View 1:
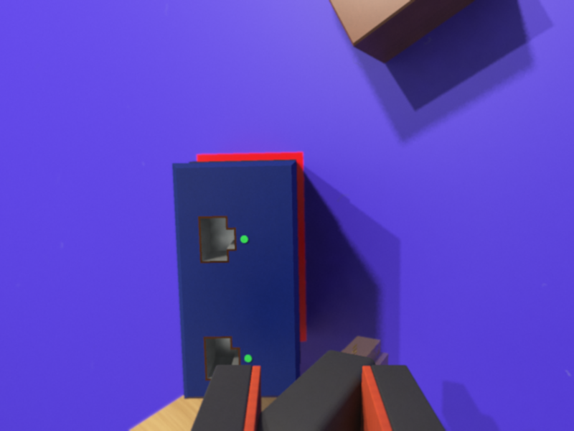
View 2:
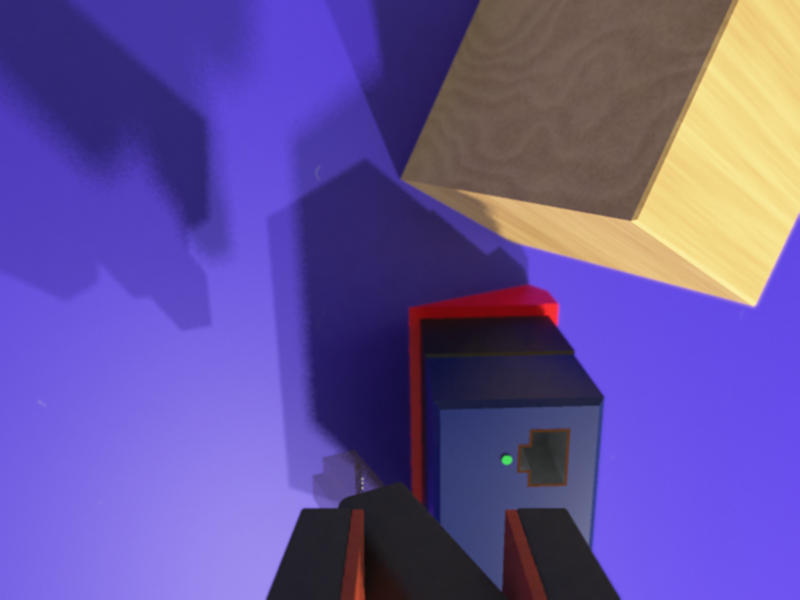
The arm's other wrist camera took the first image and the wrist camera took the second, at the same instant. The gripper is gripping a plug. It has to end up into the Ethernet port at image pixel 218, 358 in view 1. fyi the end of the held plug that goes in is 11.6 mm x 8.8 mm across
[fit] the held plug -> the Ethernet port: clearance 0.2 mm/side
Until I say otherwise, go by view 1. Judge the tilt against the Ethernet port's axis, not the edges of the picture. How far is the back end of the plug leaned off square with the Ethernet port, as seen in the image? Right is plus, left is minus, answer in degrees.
-26.6°
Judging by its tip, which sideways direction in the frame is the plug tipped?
Right
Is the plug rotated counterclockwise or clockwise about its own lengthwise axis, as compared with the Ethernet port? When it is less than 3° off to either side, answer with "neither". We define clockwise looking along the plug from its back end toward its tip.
neither
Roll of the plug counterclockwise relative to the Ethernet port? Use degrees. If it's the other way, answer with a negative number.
-1.3
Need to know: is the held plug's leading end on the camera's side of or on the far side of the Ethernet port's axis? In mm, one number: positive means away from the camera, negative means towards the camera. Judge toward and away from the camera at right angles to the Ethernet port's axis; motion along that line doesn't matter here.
-1.8
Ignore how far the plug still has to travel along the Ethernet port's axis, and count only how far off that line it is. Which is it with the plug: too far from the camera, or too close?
Too close to the camera, 1.8 mm.
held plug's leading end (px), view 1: (368, 358)
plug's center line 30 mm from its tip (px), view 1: (327, 407)
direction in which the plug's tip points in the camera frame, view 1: [0.46, -0.10, 0.88]
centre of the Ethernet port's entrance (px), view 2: (548, 458)
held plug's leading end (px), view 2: (338, 479)
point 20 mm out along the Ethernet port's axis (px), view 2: (575, 518)
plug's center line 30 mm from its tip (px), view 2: (411, 574)
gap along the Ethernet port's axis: 4.0 mm
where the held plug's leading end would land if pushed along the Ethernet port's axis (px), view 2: (340, 468)
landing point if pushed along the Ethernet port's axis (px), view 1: (366, 352)
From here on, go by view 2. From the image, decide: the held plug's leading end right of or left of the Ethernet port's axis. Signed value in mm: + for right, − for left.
-41.9
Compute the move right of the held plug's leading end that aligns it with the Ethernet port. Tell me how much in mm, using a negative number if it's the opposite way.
41.9
